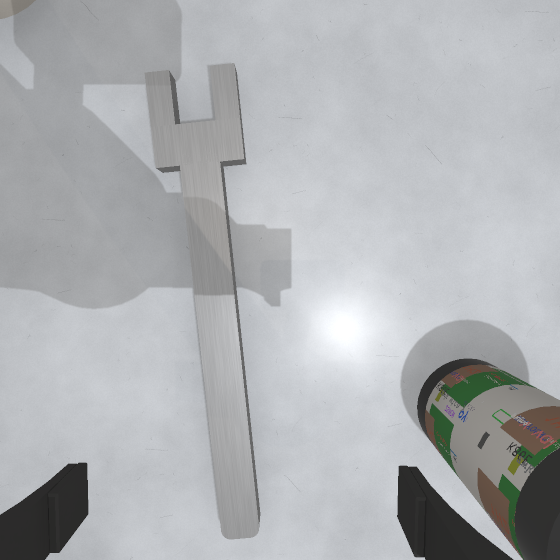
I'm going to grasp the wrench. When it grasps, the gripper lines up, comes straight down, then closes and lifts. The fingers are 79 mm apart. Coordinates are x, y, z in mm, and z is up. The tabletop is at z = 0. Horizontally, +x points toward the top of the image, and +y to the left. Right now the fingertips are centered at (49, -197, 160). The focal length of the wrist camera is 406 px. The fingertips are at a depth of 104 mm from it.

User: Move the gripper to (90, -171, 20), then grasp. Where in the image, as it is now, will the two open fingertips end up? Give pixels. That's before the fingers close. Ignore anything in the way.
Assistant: (155, 286) and (288, 287)

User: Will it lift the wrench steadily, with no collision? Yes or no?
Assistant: No
